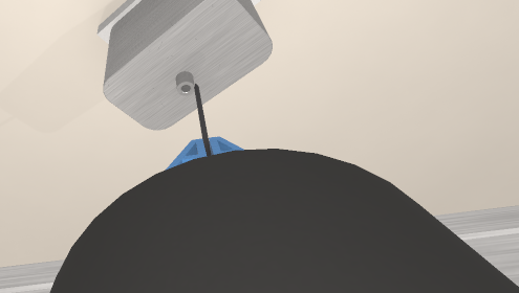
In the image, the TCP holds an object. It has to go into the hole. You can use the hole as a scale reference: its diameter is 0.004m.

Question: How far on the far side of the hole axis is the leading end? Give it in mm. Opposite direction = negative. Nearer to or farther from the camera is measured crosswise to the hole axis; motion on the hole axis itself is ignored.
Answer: -4

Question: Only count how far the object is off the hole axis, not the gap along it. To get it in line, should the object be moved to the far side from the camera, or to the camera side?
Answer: To the far side from the camera, 4 mm.

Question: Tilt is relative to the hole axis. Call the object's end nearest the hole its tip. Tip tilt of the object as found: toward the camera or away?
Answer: As found, the tip is tilted 5.6° away from the camera.

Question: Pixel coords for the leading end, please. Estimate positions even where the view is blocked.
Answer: (195, 83)

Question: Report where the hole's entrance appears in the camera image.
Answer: (186, 88)

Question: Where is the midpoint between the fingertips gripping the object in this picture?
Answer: (206, 149)

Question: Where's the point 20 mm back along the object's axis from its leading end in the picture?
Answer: (200, 113)

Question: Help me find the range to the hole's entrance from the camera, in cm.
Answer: 16.2 cm

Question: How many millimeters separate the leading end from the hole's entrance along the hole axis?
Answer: 3 mm

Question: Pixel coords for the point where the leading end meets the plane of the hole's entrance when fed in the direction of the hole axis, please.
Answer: (195, 79)

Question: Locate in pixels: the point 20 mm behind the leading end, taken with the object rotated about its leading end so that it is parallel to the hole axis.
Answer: (201, 117)

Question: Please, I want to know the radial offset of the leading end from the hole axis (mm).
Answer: 6
